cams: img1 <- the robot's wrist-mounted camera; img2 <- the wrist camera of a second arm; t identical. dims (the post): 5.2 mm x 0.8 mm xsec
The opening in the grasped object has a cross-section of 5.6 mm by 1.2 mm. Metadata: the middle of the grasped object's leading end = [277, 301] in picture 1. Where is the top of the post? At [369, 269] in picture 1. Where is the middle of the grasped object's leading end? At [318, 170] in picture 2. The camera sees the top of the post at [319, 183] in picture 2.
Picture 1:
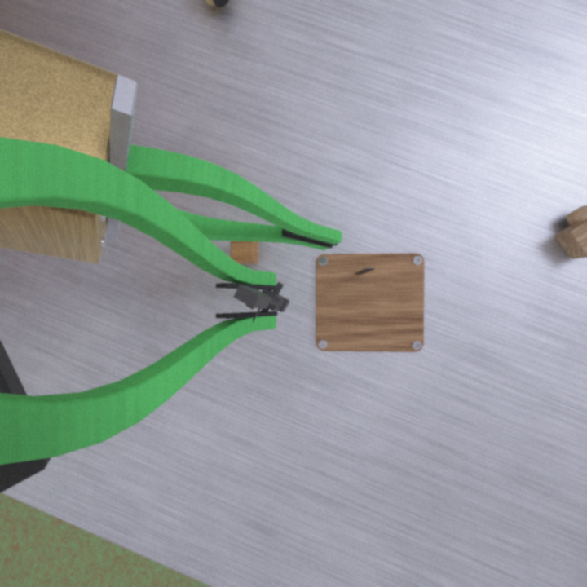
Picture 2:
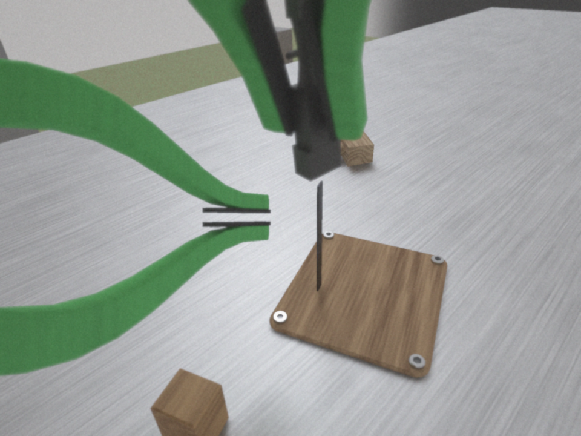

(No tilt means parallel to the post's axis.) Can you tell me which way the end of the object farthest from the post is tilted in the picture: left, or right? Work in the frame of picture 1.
Left
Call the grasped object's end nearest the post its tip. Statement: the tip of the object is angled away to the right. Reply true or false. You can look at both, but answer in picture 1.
true
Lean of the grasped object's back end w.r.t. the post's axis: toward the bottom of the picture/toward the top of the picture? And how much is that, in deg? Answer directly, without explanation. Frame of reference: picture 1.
up, 3.1 degrees
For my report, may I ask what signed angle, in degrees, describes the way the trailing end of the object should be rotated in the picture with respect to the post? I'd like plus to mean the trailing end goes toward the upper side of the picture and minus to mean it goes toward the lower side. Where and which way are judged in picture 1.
-3.1°
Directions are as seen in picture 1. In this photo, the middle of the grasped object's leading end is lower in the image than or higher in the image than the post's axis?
lower
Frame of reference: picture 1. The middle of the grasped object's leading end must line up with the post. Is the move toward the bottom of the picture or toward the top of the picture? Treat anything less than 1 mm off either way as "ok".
up
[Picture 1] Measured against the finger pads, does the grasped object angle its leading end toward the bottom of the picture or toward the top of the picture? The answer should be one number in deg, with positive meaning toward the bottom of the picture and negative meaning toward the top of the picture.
1.6
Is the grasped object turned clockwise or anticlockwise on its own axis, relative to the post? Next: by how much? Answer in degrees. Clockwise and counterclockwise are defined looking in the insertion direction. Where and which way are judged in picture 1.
clockwise, 28.8 degrees
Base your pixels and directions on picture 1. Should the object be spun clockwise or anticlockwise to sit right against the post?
anticlockwise
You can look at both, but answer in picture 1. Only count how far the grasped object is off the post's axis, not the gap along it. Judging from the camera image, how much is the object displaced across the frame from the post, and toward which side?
48.2 mm toward the left
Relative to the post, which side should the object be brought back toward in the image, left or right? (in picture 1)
Right
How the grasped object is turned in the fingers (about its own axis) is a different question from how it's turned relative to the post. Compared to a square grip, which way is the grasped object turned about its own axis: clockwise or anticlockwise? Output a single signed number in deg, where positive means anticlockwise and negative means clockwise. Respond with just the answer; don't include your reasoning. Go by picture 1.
-28.9
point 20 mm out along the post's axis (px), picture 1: [375, 266]
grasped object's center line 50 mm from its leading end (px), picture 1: [252, 297]
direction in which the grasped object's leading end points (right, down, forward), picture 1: [0.13, 0.03, 0.99]
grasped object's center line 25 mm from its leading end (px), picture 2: [311, 71]
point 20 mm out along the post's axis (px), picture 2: [320, 137]
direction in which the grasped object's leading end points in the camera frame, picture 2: [0.11, 0.81, 0.58]
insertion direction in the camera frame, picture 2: [0.04, 0.83, 0.56]
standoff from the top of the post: 32.7 mm
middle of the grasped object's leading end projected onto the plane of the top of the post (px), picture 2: [317, 266]
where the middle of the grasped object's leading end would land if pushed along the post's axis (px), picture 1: [284, 299]
